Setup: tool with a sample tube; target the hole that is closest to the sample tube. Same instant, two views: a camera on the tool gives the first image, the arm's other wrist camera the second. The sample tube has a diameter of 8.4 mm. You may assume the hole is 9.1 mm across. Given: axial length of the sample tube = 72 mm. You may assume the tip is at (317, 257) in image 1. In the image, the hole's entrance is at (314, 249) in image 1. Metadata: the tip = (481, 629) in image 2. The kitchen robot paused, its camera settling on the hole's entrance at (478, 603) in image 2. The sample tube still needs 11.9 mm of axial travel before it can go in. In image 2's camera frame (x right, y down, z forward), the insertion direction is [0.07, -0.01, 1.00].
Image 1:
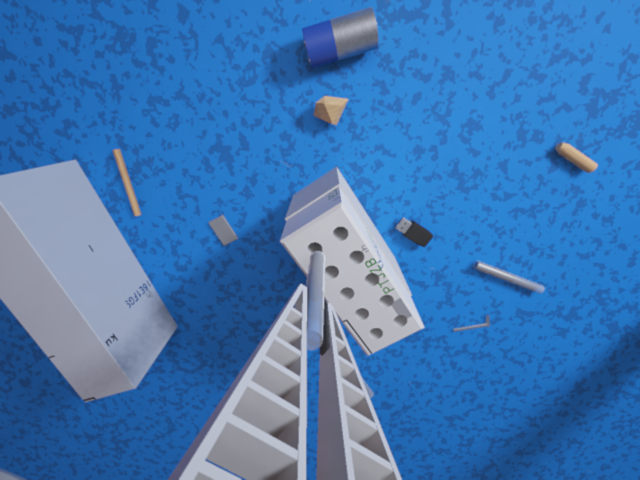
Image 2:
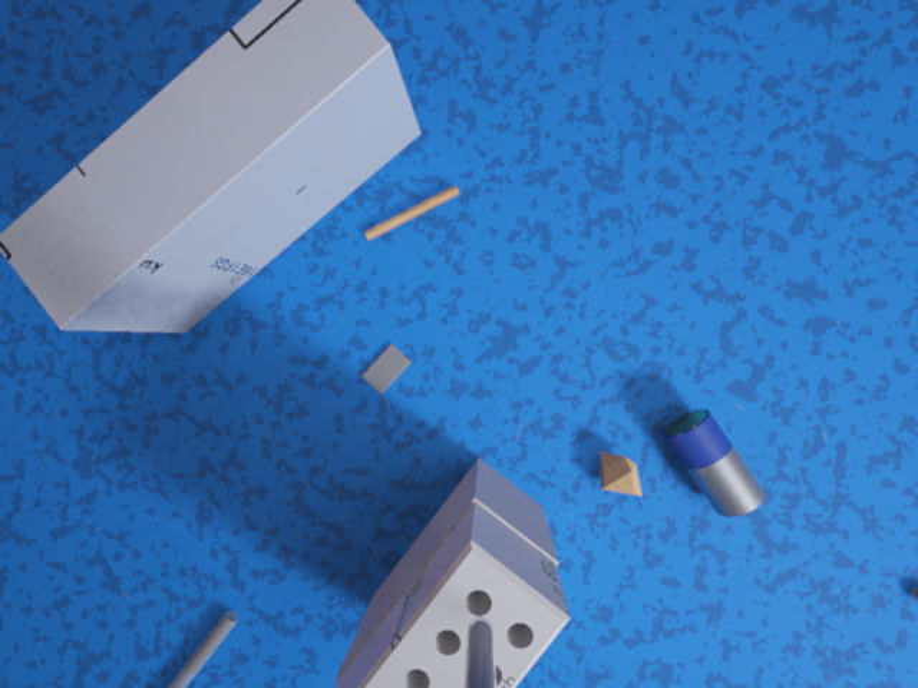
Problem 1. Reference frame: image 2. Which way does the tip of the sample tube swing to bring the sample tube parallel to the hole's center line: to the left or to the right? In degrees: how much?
1° right
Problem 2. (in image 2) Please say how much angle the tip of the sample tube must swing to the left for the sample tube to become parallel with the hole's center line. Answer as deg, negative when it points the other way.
-1
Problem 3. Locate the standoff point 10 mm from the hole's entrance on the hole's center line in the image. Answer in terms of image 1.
(314, 256)
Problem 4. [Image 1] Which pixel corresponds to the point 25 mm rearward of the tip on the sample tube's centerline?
(315, 278)
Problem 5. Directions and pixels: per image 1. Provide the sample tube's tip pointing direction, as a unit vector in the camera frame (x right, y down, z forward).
[0.03, -0.35, 0.94]
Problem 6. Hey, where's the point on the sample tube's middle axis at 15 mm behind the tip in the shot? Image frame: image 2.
(480, 659)
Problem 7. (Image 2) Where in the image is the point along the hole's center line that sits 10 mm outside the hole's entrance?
(477, 620)
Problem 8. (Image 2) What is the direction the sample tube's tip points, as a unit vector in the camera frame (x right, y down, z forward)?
[0.05, 0.01, 1.00]
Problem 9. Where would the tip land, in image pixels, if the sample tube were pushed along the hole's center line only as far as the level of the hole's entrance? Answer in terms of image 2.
(481, 607)
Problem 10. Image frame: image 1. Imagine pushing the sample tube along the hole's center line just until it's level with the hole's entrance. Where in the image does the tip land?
(318, 248)
